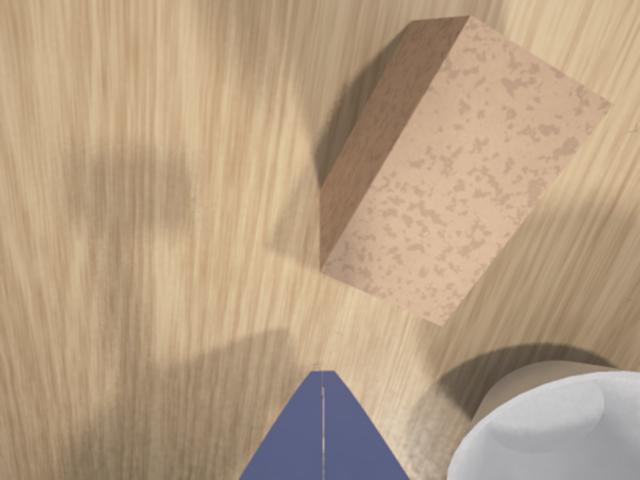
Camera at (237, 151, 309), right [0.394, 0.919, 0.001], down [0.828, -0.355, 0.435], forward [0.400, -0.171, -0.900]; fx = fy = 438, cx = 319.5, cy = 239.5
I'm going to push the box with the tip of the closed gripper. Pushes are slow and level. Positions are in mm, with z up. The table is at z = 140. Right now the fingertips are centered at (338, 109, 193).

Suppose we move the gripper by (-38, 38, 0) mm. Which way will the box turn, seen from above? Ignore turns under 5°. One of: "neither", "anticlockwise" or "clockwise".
neither

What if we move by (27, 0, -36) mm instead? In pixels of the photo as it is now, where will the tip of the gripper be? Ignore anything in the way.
(345, 362)

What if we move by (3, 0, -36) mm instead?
(324, 320)
